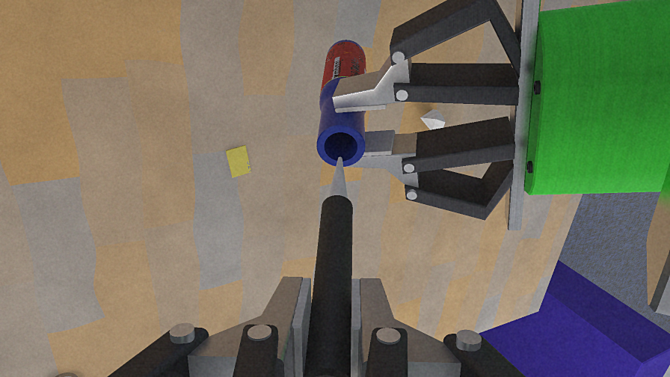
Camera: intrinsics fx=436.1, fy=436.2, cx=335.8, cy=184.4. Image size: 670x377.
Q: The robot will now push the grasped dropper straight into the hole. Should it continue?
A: Yes. It's lined up and straight, so guide it straight in.
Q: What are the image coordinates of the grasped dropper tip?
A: (340, 158)
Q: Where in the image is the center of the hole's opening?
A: (340, 147)
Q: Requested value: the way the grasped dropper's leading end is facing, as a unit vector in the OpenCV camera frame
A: [0.04, -0.58, 0.81]
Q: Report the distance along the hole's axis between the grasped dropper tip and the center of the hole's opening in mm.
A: 8.8 mm
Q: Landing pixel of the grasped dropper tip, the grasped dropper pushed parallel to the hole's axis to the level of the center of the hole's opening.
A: (340, 147)
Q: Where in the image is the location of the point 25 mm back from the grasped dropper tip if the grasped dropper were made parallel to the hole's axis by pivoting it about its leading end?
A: (337, 196)
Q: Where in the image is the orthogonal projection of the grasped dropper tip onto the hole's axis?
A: (340, 158)
